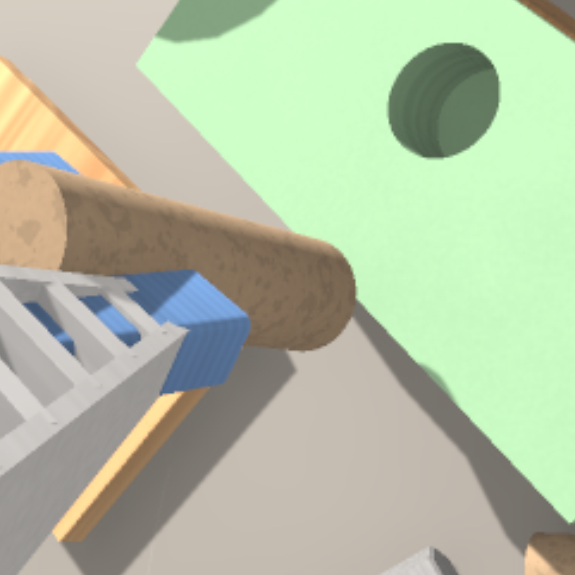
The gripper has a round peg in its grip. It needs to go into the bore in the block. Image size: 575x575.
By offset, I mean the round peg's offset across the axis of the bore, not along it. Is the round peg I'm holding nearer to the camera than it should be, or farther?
It's farther than it should be.
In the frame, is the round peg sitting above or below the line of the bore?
Below
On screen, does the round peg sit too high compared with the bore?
No
